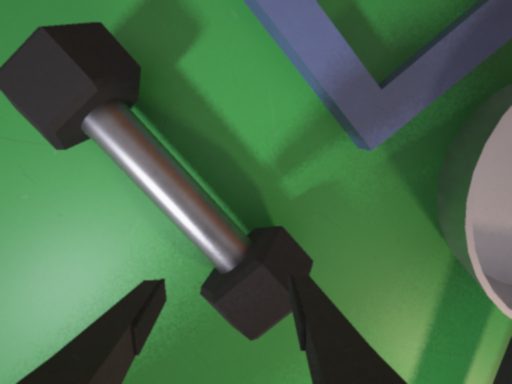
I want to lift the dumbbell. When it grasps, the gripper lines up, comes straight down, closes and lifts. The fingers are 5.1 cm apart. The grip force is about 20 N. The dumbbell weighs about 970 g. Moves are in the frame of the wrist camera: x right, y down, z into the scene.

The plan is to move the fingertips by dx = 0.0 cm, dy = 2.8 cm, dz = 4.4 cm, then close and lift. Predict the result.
It slips out as the fingers close.
